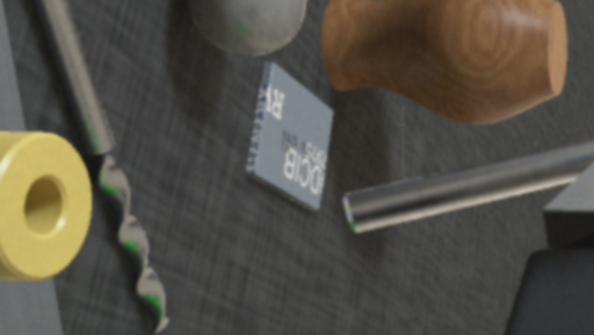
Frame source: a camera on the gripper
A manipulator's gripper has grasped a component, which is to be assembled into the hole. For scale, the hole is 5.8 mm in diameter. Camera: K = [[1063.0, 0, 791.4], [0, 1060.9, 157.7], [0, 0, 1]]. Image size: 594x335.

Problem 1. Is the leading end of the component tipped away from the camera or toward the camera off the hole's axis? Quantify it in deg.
20° toward
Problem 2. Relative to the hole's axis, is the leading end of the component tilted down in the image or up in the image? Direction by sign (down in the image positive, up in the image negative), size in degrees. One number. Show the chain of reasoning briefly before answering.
Leading end at (347, 214)
20 mm back along its center line: (540, 169)
If it were straight, that would be at (543, 218)
The difference has a component of 51.1 px up in the image
At about 9.42 px/mm, that's 51.1 / 9.42 = 5.4 mm
Its tail end leans asin(5.4 / 20) = 16° that way, so its leading end points down in the image
Final answer: 16
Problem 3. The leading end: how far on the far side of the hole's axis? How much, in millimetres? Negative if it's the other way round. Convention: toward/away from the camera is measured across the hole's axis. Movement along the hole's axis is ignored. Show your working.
Leading end at (347, 214), hole at (46, 206)
Gap along the axis ≈ 29.2 mm
Pushed straight in, it lands at (58, 207)
Its miss has a component of 11.7 px away from the camera
Scale that way ≈ 6.66 px/mm
Offset = 11.7 / 6.66 = 1.8 mm
Final answer: 1.8
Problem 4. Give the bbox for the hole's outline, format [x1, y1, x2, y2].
[26, 177, 65, 235]
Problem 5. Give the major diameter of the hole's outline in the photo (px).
58
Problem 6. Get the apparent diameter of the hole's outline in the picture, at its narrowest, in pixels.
39
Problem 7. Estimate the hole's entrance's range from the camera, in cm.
13.0 cm
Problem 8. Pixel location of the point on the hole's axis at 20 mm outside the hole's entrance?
(248, 211)
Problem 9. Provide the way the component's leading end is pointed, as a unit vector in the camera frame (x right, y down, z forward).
[-0.90, 0.23, -0.36]
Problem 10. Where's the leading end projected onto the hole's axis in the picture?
(340, 213)
